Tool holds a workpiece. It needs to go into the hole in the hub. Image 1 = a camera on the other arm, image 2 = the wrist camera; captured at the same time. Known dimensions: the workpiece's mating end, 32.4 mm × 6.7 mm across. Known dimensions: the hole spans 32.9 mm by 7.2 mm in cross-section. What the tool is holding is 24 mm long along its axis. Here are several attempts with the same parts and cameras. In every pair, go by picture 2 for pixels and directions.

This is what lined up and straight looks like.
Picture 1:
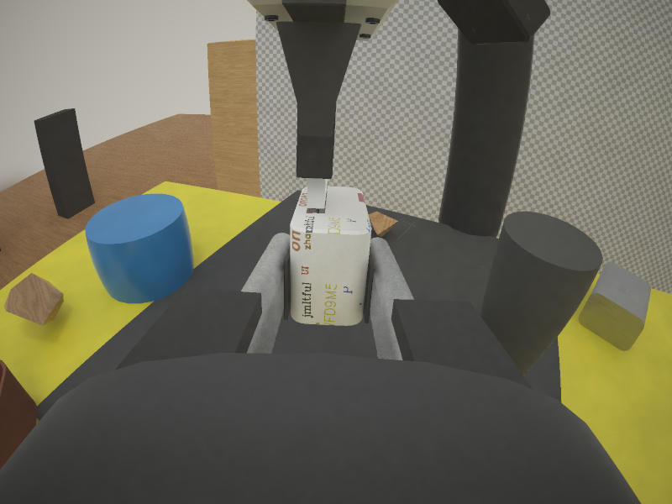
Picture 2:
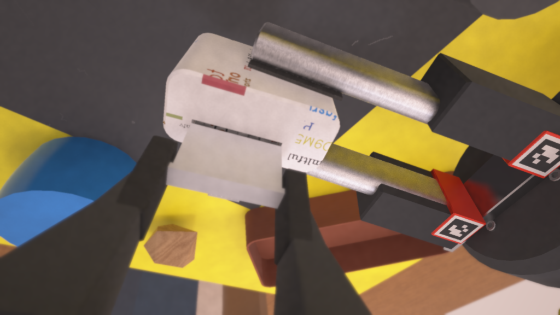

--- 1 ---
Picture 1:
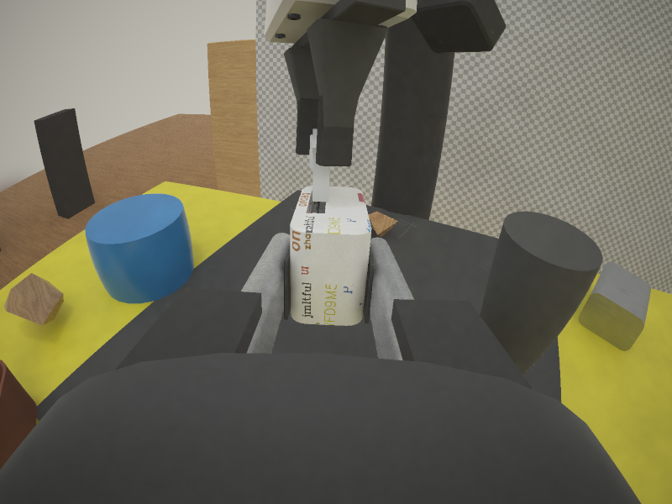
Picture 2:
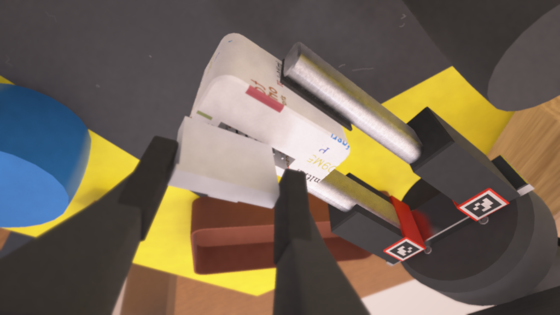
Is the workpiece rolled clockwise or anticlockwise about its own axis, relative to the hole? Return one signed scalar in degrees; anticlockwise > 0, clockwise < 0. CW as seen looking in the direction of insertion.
4

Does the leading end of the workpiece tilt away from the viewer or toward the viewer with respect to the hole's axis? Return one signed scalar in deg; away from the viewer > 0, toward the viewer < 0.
-4

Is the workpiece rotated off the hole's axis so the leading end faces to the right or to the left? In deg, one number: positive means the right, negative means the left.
-6

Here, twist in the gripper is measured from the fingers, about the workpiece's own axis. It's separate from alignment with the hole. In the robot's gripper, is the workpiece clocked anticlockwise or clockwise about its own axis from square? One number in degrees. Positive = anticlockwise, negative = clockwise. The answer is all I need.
-14

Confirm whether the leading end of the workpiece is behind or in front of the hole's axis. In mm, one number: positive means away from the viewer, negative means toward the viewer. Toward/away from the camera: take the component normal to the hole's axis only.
-5.8
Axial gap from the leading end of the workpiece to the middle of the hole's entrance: 2.7 mm

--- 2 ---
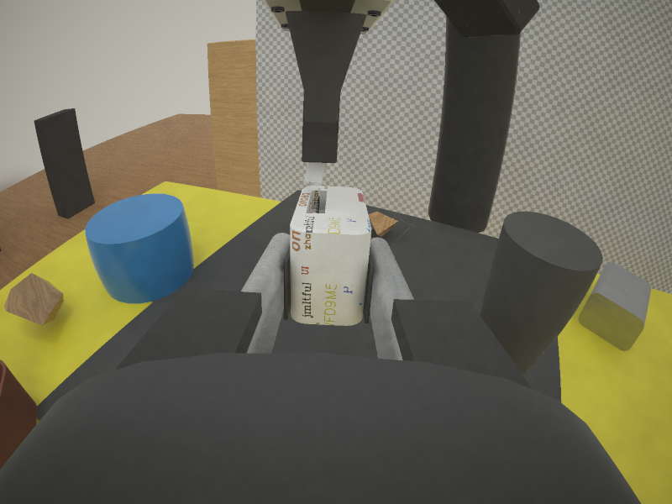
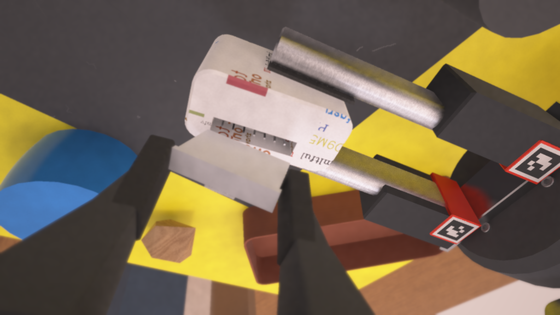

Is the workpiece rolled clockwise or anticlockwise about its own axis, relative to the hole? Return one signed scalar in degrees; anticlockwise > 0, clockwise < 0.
3

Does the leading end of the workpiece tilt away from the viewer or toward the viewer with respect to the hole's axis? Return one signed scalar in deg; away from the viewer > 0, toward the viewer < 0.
17

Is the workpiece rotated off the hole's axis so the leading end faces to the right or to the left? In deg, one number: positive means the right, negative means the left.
14

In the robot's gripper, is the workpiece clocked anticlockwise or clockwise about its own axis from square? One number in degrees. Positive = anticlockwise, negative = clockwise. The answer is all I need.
-2

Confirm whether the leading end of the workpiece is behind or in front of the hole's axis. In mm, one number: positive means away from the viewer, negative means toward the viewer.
2.6
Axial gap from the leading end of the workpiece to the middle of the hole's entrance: 7.1 mm

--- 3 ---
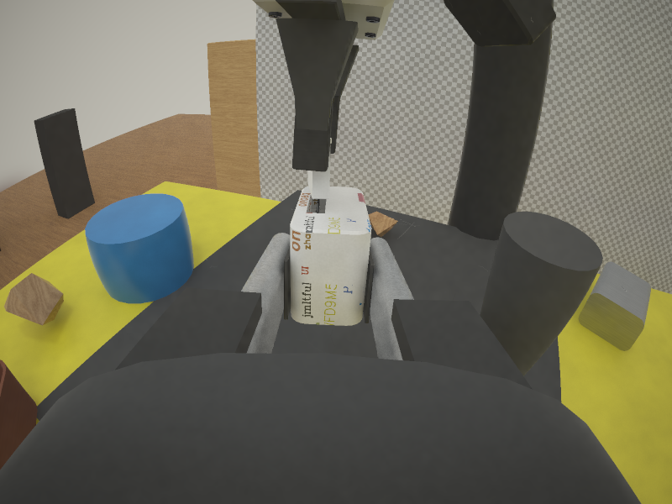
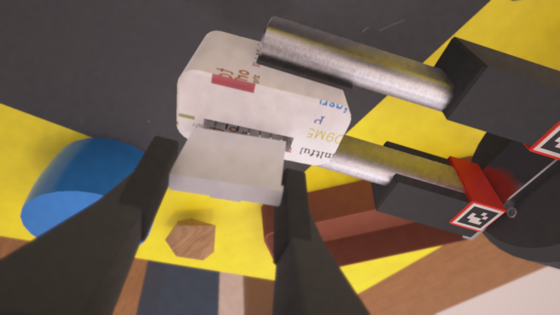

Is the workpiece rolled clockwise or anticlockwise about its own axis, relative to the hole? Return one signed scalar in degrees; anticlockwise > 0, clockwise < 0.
7

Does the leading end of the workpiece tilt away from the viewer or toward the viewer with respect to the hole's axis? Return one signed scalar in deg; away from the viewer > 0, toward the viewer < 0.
-1

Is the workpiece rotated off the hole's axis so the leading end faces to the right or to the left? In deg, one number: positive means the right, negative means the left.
4

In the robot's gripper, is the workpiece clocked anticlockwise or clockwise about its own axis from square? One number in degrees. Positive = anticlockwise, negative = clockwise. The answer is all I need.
11
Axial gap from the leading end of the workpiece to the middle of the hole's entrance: 3.5 mm
